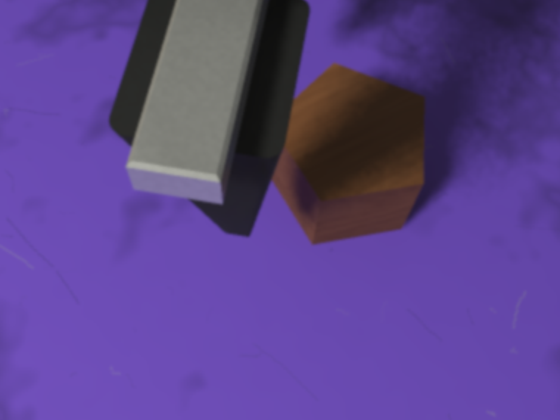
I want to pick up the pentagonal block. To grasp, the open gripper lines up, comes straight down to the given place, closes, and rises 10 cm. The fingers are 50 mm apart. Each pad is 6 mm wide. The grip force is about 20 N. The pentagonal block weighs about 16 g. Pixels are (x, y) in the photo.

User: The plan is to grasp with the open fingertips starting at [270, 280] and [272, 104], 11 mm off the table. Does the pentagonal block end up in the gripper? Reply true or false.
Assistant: false
